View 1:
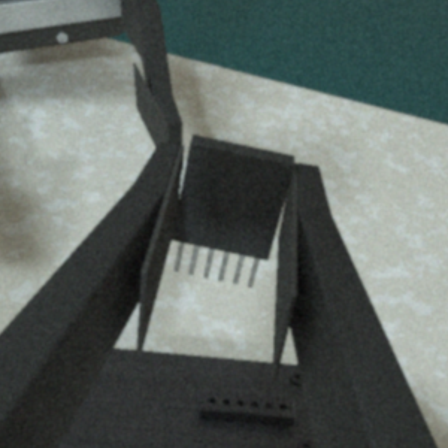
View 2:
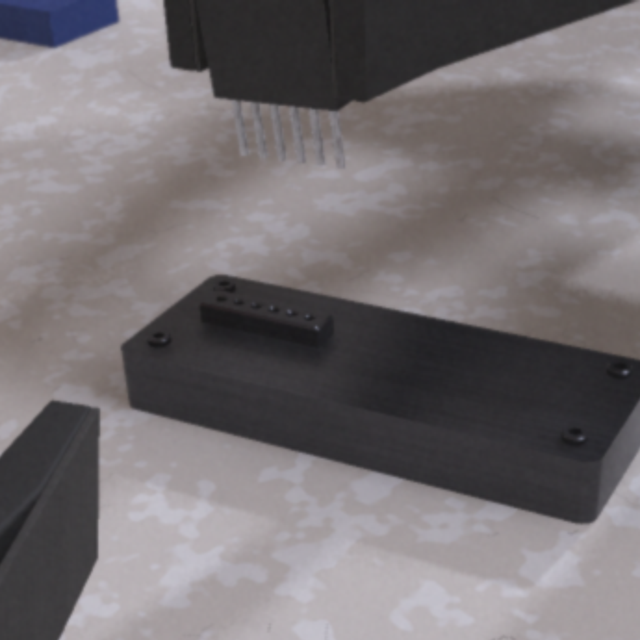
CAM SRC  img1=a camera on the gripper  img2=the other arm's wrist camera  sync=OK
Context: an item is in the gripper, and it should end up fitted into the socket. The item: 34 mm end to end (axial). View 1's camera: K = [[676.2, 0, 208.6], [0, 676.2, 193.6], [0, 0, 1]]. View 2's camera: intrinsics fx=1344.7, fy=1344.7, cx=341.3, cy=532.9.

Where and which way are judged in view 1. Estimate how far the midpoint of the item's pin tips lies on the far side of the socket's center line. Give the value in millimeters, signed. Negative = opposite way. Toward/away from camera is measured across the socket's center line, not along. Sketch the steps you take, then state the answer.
View 1: bottom at x=213, y=278, socket at x=247, y=403
View 2: bottom at x=292, y=160, socket at x=265, y=307
Let g be the gap along the axis, d the offset away from view 1's camera, and s the offset to the right in view 1
s ≈ -13.4 mm
In view 1 it looks 25.2 mm out along the axis: 0.65 g + 0.76 d + 0.04 s = 25.2
In view 2 it looks 21.4 mm out along the axis: 0.89 g - 0.35 d + 0.29 s = 21.4
Solving: g = 31.2 mm, d = 7.2 mm
=> 7.2

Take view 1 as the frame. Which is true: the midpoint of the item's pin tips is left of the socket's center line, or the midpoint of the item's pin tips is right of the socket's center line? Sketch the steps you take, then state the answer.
Bottom at x=213, y=278, socket at x=247, y=403
Gap along the axis ≈ 31.2 mm
Pushed straight in, it lands at x=199, y=370
Its miss has a component of 53.1 px left
Scale that way ≈ 3.98 px/mm
Offset = 53.1 / 3.98 = 13.3 mm
=> left

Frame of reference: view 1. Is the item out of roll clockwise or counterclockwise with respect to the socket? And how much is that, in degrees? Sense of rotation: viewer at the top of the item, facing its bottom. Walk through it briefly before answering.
Across its bottom, its midline runs from x=174, y=270 to x=252, y=286
Matched to the socket, that would run from x=173, y=272 to x=252, y=284
So it's rolled about 5° clockwise
=> clockwise, 5 deg

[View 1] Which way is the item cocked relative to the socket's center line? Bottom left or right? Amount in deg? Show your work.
Bottom at x=213, y=278
30 mm back along its center line: x=239, y=165
If it were straight, that would be at x=229, y=168
The difference has a component of 9.2 px right
At about 4.78 px/mm, that's 9.2 / 4.78 = 1.9 mm
Its top leans asin(1.9 / 30) = 4° that way, so its bottom points left
=> left, 4 deg

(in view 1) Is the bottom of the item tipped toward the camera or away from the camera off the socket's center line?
toward

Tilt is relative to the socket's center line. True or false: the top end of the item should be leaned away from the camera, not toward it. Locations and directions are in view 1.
False
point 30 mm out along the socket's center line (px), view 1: x=266, y=314
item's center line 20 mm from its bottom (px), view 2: x=271, y=24
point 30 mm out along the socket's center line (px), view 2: x=252, y=136
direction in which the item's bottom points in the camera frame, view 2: [0.12, 0.79, 0.60]
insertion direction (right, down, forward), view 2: [0.03, 0.80, 0.60]
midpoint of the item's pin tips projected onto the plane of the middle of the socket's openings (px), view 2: x=302, y=345

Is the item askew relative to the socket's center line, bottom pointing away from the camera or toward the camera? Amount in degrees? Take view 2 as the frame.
away, 1 deg
